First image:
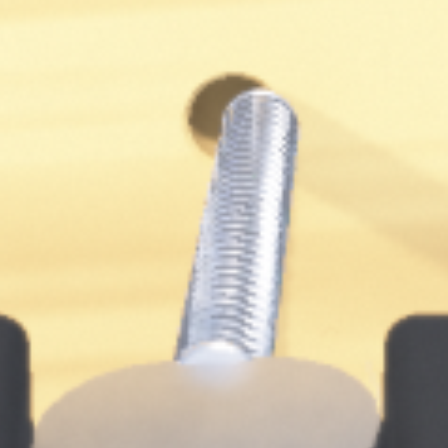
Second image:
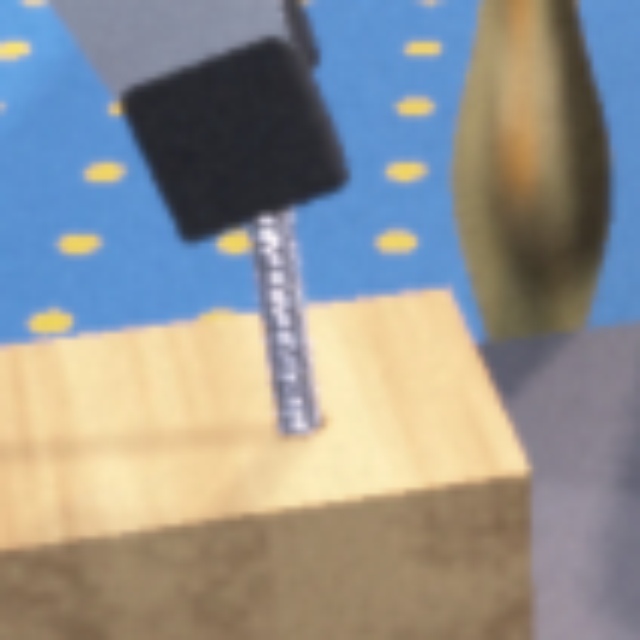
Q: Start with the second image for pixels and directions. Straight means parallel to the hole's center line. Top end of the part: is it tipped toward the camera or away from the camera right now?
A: away

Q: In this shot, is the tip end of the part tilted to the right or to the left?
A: It's tilted to the right.

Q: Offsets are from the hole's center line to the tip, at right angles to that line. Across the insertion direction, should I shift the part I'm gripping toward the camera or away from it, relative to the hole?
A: I should shift it away from the camera.

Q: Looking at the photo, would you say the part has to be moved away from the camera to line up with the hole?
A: Yes

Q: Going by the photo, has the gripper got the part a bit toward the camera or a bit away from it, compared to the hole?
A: A bit toward the camera, 1.7 mm.
